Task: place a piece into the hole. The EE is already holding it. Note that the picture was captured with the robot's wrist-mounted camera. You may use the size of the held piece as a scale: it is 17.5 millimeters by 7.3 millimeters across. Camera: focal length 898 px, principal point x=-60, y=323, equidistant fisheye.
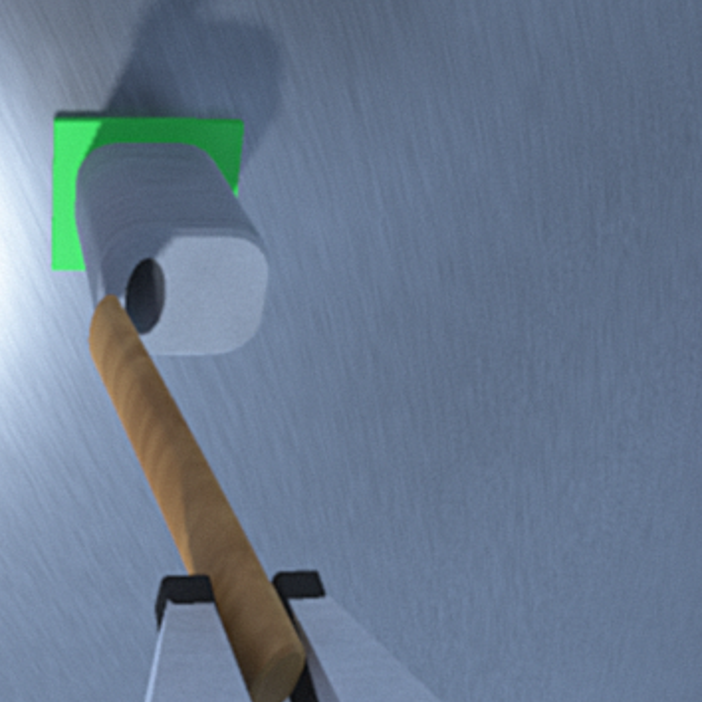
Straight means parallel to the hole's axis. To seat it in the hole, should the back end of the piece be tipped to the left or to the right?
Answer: left

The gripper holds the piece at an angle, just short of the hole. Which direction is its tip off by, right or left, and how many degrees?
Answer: Left, 8.5 degrees

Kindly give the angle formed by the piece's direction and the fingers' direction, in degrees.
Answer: 9.0

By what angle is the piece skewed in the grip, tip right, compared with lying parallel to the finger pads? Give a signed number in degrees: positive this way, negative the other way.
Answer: -9.0

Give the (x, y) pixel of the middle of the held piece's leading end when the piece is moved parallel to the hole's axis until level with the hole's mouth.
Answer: x=98, y=298

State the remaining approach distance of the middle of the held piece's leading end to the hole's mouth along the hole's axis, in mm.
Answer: 13 mm

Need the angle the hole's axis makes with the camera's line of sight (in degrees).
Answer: 31.6

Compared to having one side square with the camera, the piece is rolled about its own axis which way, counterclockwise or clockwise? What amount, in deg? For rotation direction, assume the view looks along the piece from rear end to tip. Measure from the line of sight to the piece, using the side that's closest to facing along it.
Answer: 28.1° clockwise

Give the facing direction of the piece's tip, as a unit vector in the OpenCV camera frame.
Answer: [-0.12, -0.52, 0.84]

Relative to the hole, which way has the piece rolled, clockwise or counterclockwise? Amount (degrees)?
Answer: 2.1° clockwise

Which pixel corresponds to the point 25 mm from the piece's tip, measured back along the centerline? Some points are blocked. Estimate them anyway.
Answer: x=141, y=401

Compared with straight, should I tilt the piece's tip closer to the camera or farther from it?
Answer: Farther from the camera.

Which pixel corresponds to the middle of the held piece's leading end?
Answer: x=105, y=329

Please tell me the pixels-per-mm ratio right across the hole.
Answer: 4.5

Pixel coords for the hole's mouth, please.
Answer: x=145, y=297

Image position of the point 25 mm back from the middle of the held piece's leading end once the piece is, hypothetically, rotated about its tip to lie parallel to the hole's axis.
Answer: x=120, y=401

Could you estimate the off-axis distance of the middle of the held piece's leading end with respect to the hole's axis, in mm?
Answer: 11
